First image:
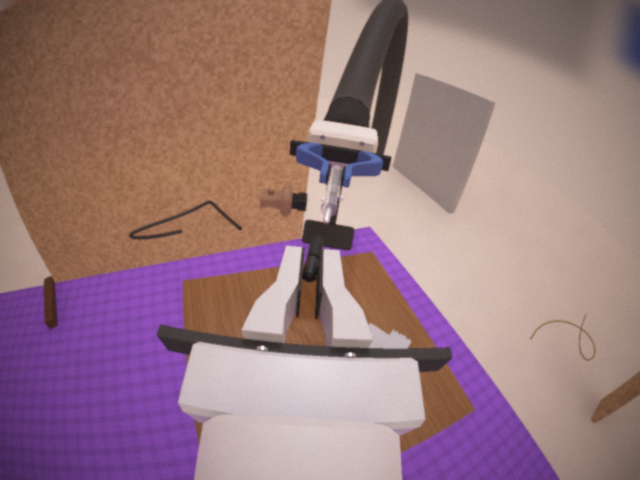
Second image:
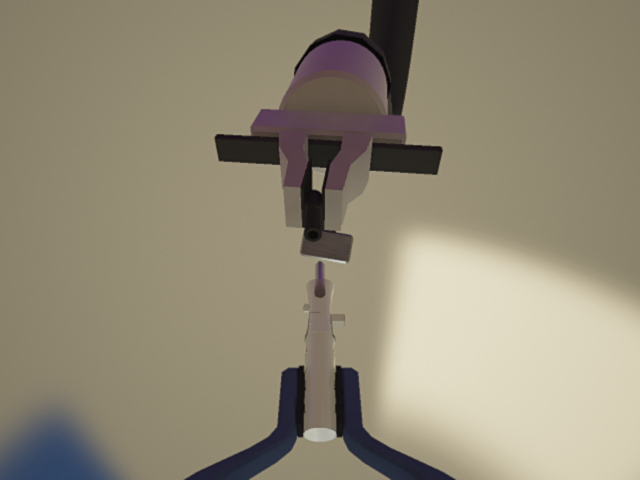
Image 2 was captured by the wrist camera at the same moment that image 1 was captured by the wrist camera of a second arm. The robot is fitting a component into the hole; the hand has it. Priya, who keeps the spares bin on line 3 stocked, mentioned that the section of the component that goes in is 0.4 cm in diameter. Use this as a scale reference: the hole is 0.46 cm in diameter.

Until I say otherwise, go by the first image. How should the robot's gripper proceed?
Move the component 3 mm left and 6 mm to the far side. Then slide it straight in.
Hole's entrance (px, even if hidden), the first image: [317, 240]
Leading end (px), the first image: [325, 222]
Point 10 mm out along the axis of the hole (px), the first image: [319, 229]
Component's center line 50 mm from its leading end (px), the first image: [334, 181]
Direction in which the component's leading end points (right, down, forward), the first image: [-0.15, 0.66, -0.73]
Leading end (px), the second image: [320, 262]
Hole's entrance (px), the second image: [313, 235]
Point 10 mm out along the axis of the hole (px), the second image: [312, 251]
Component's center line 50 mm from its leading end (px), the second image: [320, 375]
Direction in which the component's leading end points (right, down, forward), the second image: [0.00, -0.65, 0.76]
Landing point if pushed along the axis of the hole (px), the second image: [320, 245]
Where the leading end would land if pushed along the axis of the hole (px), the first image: [323, 234]
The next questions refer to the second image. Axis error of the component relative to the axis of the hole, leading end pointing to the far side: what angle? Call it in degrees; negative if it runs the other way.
0
